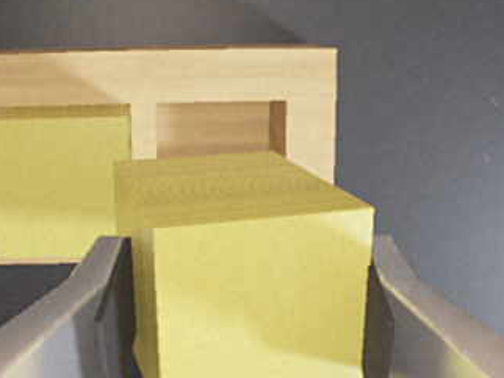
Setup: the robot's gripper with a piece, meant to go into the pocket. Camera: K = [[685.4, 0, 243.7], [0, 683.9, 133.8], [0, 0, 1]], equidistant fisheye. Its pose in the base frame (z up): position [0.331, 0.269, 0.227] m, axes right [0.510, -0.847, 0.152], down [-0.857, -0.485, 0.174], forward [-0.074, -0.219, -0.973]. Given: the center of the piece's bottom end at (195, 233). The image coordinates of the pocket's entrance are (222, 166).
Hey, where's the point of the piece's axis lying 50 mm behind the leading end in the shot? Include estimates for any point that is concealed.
(267, 323)
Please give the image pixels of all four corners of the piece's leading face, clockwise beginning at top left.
(112, 160), (271, 150), (270, 296), (120, 314)
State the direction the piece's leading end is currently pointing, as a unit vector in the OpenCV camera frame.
[-0.31, -0.17, 0.94]
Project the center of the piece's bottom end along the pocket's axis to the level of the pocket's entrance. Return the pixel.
(183, 187)
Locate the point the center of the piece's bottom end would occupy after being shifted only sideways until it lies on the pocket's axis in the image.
(244, 206)
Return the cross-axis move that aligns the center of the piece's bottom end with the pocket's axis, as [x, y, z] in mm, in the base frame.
[11.3, -6.8, 0.0]
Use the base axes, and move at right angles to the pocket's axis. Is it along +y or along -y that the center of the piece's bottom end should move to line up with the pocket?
-y
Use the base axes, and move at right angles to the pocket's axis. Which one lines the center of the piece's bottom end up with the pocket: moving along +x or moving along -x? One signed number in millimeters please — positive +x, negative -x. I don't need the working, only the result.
11.3
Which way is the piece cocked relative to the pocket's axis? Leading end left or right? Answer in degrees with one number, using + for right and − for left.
-9
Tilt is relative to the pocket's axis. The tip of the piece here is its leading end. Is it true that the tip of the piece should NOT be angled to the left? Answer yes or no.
yes
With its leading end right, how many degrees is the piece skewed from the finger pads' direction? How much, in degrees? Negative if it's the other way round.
-18
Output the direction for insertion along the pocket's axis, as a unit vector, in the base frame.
[0.00, 0.00, -1.00]
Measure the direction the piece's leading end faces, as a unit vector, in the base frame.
[-0.08, 0.14, -0.99]
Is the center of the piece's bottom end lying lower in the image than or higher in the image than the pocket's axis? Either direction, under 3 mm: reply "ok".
lower
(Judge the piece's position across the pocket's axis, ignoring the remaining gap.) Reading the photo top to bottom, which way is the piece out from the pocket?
Toward the bottom
